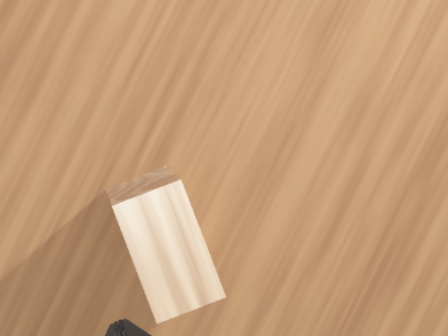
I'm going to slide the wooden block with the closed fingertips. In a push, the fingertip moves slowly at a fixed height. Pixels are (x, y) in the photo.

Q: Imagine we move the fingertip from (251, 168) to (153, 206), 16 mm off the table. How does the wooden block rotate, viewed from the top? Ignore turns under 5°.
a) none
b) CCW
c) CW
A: b
